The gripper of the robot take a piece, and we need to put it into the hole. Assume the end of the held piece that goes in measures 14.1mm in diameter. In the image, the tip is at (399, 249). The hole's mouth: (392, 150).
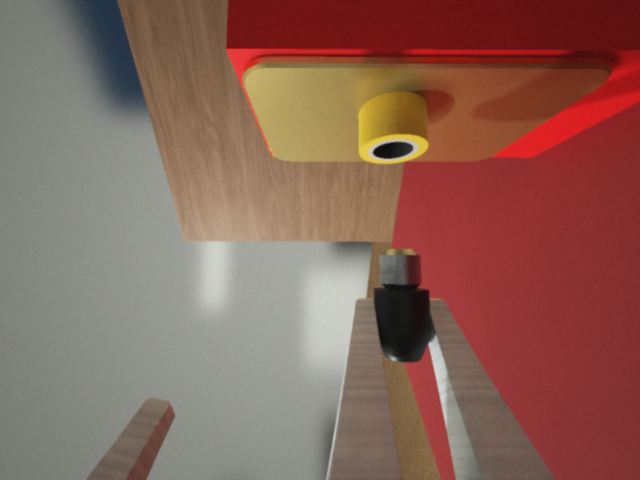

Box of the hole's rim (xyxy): [372, 141, 413, 158]
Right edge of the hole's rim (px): (413, 148)
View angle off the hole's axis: 66°
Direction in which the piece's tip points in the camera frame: [0.00, -0.99, 0.10]
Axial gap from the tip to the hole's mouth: 37.1 mm
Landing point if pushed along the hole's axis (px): (396, 150)
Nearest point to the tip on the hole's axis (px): (395, 249)
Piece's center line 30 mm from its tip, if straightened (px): (402, 335)

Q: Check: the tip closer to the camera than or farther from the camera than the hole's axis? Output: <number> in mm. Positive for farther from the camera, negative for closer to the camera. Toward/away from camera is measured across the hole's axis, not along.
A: +0.5

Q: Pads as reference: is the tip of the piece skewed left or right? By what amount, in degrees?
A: 0°
